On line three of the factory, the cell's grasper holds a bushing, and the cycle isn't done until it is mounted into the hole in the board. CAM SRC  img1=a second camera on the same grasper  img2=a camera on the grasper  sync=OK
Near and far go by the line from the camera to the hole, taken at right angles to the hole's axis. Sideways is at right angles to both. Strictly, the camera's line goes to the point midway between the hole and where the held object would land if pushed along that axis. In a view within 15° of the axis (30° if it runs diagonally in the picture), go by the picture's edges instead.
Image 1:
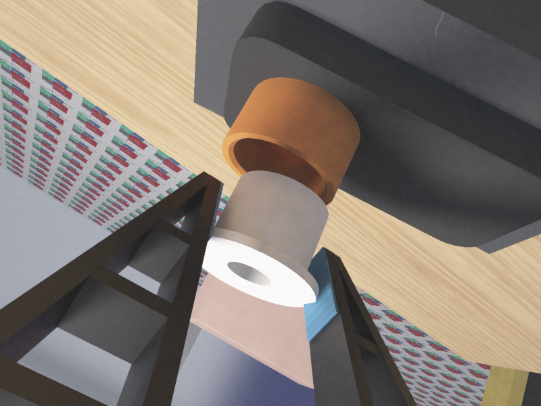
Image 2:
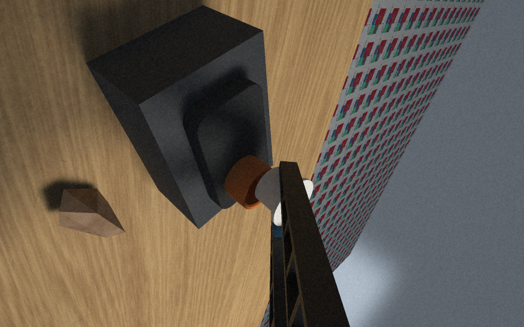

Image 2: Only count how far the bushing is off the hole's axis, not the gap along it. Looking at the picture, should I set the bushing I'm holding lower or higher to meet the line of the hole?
lower
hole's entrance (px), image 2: [260, 189]
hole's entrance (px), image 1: [276, 173]
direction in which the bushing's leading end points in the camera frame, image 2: [-0.67, -0.52, 0.53]
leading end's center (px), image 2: [269, 183]
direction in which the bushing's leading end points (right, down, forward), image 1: [0.39, -0.81, 0.44]
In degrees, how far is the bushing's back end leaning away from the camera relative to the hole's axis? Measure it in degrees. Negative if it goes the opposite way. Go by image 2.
-3
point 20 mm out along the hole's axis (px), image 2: [286, 209]
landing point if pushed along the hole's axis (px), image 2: [265, 180]
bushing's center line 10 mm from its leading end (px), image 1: [265, 237]
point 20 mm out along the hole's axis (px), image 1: [235, 250]
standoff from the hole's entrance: 3.3 mm
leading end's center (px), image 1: [282, 200]
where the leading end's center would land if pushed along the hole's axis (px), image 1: [288, 189]
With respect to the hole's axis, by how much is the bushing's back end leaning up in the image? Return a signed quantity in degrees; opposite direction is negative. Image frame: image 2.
-3
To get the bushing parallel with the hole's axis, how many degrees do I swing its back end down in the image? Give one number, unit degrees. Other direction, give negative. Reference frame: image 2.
-3
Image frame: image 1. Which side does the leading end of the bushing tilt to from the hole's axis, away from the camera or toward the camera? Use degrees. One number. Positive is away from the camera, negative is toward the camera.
4
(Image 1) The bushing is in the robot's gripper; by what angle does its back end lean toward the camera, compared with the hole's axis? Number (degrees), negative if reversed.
4
